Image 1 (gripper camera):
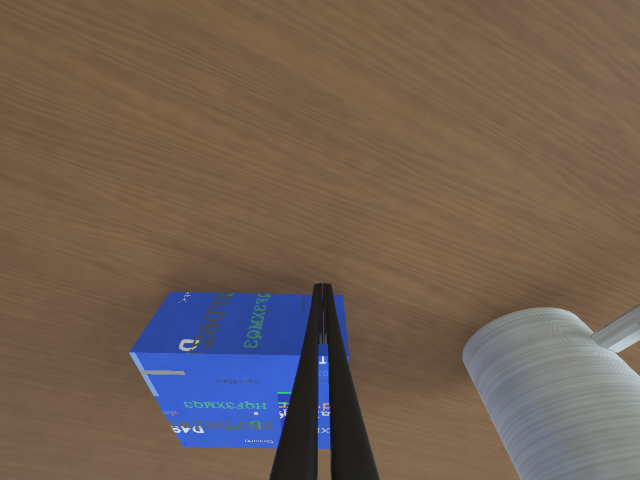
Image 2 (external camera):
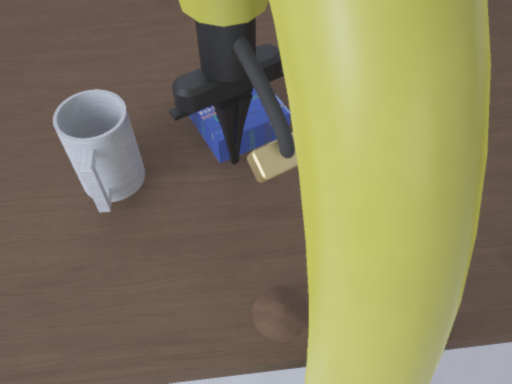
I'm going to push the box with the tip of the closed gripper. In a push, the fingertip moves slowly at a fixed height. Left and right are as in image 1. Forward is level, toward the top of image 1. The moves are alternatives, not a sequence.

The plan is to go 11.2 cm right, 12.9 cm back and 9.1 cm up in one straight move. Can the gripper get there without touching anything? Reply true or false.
false

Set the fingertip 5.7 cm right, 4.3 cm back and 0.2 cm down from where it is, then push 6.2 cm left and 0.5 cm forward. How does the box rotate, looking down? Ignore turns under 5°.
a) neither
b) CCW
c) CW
b

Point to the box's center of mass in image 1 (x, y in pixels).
[258, 375]

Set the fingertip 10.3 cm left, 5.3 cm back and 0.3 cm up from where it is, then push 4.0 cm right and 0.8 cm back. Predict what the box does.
It slides along with almost no turn.

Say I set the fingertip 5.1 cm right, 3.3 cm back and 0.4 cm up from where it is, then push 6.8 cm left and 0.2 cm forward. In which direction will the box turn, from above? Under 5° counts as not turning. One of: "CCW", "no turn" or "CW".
CCW

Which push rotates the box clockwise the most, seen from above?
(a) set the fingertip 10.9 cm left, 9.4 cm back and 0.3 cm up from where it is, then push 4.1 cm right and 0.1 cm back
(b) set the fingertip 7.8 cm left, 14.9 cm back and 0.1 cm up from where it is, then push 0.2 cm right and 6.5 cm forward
(b)

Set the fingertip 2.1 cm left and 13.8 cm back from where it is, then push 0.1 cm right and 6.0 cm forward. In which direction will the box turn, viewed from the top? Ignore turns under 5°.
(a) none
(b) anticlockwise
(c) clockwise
b

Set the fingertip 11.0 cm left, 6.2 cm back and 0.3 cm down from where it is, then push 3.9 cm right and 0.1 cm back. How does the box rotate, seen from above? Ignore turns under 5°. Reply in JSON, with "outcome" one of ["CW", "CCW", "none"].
{"outcome": "none"}

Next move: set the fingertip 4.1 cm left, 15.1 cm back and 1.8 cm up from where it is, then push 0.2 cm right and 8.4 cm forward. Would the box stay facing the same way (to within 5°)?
Yes
